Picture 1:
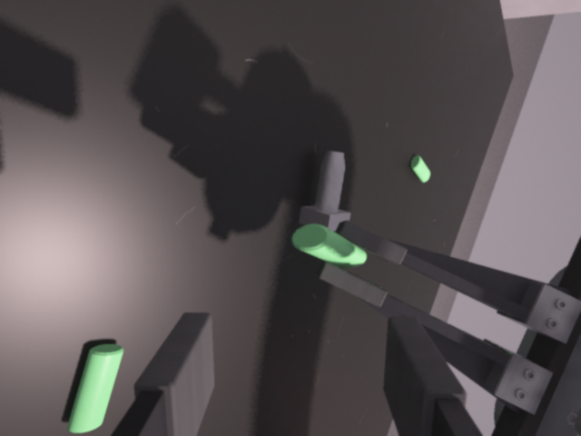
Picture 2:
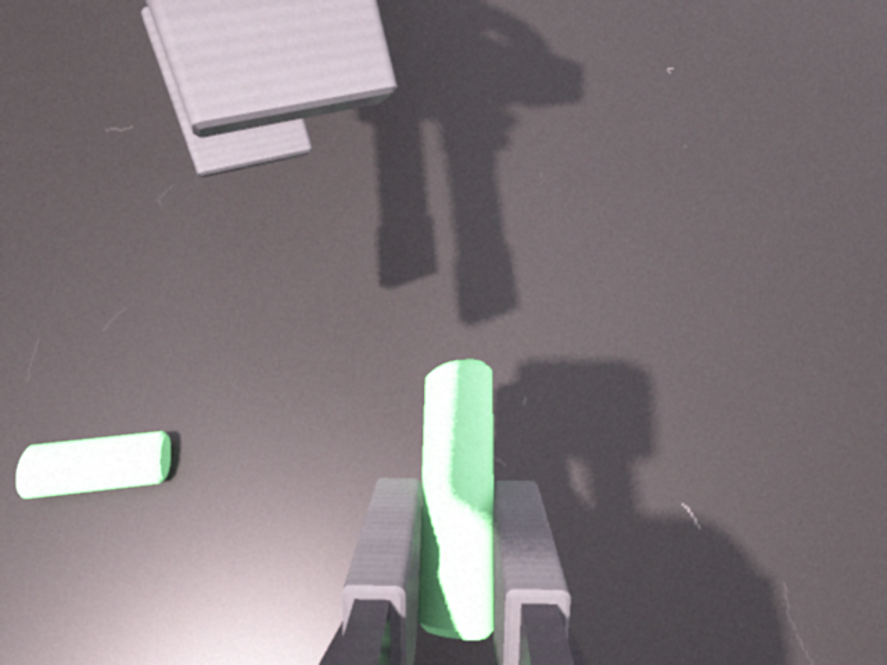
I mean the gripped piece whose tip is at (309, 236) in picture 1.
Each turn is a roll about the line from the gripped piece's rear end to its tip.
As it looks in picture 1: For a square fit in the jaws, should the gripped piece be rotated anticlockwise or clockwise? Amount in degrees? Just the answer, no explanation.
27 degrees clockwise
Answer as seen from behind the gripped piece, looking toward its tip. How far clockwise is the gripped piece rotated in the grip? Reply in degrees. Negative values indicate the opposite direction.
27
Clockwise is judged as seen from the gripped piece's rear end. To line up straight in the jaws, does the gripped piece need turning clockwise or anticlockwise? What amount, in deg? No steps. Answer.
27 degrees anticlockwise
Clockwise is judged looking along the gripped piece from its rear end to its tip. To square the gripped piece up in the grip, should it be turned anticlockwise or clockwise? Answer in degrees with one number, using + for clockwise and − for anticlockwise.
-27
